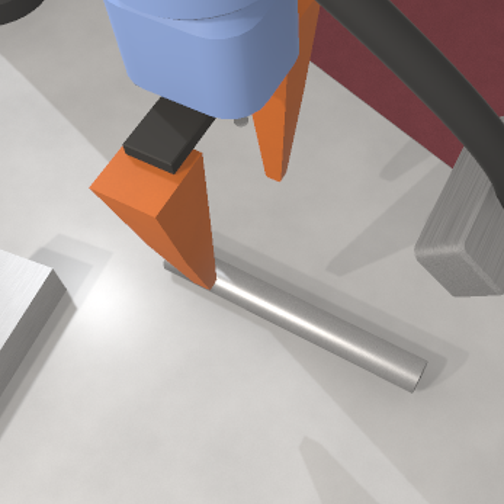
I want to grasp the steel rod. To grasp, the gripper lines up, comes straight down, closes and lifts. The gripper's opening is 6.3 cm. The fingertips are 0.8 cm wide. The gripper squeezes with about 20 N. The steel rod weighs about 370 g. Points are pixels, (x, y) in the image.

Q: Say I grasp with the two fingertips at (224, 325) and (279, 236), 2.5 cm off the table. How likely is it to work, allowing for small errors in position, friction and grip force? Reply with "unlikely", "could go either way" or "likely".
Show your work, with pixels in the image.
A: Way in: clear.
Between the pads: nothing. They close 0.6 cm short of it.
Answer: unlikely
